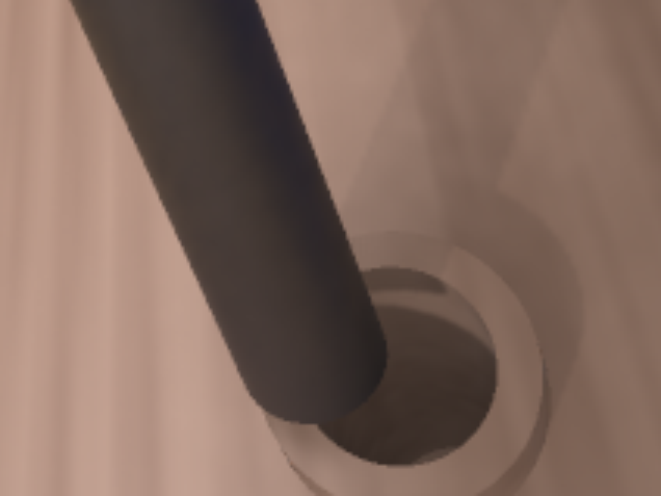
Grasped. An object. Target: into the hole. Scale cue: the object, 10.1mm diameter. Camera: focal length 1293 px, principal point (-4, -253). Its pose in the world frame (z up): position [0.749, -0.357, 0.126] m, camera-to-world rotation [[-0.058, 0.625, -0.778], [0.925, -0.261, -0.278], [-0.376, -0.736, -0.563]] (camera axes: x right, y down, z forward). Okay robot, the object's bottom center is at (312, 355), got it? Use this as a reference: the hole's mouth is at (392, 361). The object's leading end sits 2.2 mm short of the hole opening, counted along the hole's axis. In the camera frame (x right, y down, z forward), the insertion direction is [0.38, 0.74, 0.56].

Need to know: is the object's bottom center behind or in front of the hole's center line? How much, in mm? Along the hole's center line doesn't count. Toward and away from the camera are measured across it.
behind, 1.4 mm

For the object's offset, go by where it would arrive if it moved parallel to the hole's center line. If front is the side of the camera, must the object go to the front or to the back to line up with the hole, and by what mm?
To the front, 1.4 mm.

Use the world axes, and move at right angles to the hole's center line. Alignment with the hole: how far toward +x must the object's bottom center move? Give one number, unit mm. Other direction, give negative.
0.0

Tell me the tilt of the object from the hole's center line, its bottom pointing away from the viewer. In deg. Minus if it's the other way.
-12

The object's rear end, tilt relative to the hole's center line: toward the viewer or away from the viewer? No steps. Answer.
away

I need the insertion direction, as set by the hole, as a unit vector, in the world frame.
[0.00, 0.00, -1.00]

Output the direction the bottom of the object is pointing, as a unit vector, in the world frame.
[0.21, 0.02, -0.98]

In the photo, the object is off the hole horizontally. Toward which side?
The left side

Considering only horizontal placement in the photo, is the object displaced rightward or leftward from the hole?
It's displaced leftward.

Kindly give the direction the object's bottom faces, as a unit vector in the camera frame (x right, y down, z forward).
[0.37, 0.84, 0.39]

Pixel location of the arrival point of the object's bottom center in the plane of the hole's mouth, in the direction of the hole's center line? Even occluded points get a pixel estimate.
(319, 370)
